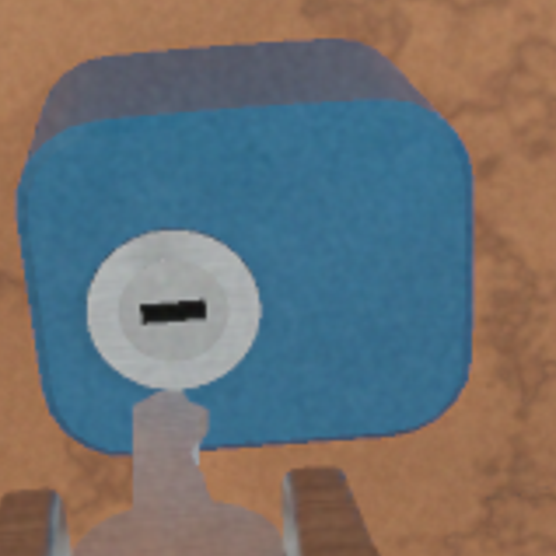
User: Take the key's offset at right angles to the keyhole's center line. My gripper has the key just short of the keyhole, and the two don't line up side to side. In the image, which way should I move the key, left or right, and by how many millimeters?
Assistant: Right, 0.8 mm

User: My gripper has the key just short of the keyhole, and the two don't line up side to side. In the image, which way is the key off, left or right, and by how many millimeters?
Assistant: Left, 0.8 mm

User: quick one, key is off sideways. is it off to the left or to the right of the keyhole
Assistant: to the left
